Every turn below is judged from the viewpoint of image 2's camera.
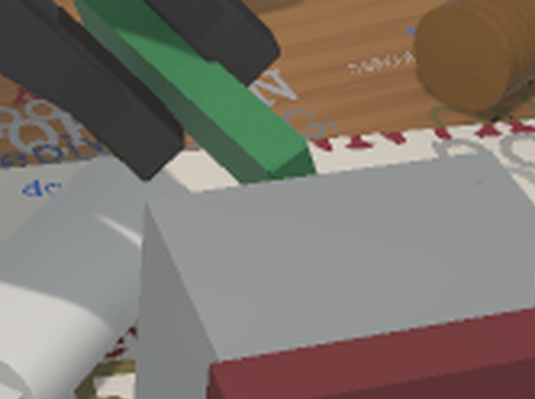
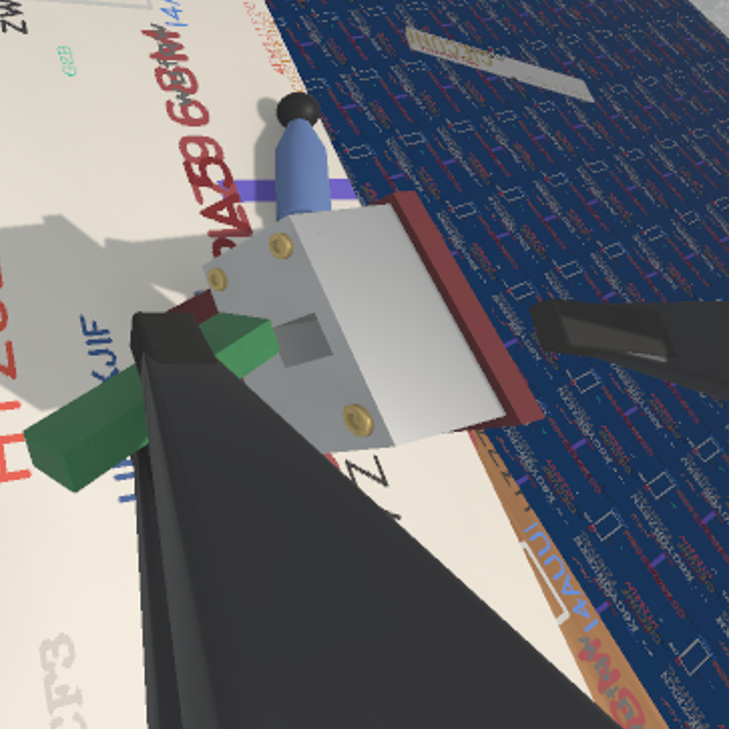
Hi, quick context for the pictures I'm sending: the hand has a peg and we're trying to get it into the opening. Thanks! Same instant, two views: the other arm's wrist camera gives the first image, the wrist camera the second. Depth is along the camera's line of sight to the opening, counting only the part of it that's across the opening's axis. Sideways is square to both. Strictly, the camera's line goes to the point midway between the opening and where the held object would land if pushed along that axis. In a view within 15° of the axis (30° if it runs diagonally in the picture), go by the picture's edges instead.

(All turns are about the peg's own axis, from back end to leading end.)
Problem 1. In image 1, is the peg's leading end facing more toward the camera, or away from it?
toward
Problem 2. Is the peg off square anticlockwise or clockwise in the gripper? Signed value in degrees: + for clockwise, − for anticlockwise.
-22.4
